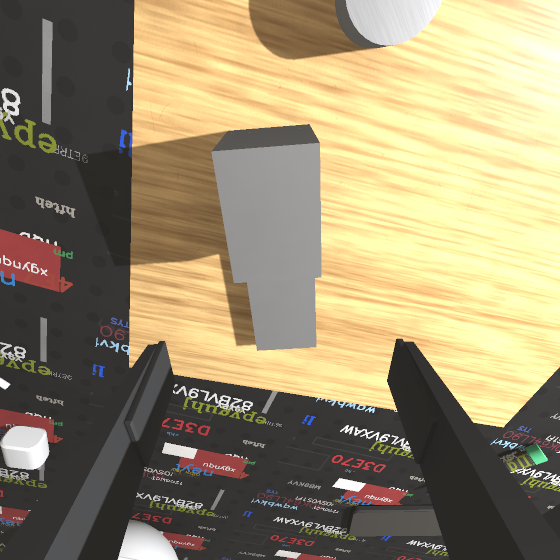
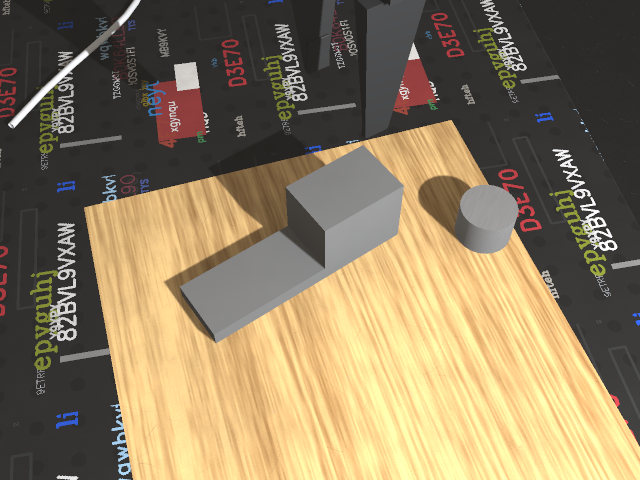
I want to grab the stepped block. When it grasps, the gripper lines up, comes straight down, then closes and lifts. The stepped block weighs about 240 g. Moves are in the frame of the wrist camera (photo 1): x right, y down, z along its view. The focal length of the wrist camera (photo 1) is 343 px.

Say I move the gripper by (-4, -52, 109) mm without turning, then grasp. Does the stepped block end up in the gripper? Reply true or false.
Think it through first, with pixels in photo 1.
Open fingertips: (221, 231) and (324, 230)
Their height above the table: 32 mm
Way in: clear.
The fingers overlap it by 28 mm from their tips.
Width at the pads: 49 mm
Once gripped, the pads press on it head-on.
Weight: about 240 g
Center of mass: (275, 227), 1 mm horizontally from the middle of where it's gripped
The pads can hold that.
Answer: true

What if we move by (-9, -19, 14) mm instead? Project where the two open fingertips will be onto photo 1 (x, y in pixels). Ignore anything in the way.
(156, 291) and (348, 289)

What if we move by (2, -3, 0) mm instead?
(179, 352) and (398, 350)

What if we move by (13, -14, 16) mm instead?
(226, 307) and (414, 305)

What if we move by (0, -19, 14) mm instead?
(184, 292) and (376, 290)
